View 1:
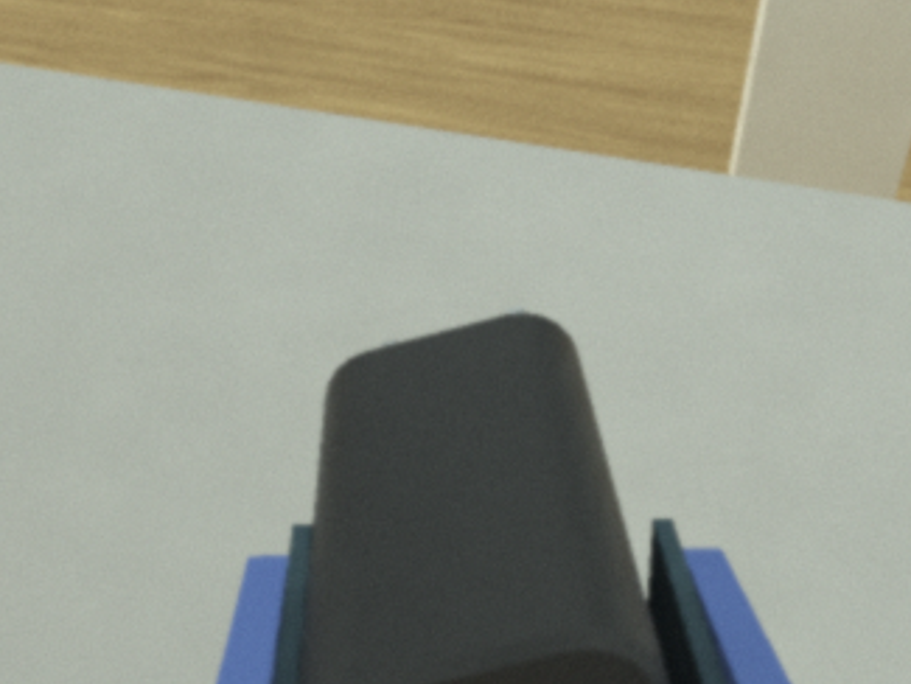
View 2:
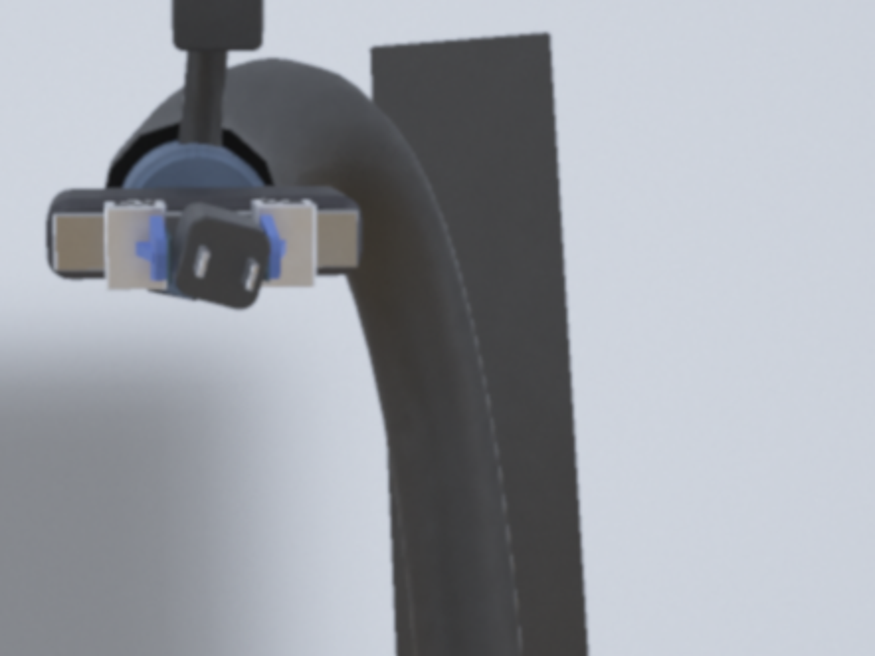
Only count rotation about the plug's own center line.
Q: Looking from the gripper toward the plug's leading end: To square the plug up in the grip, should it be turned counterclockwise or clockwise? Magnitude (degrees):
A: 15.6° clockwise

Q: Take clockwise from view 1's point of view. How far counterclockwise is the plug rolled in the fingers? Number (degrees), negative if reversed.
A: 15.6

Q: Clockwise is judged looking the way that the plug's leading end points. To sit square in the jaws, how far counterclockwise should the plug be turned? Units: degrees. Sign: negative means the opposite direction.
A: -15.6
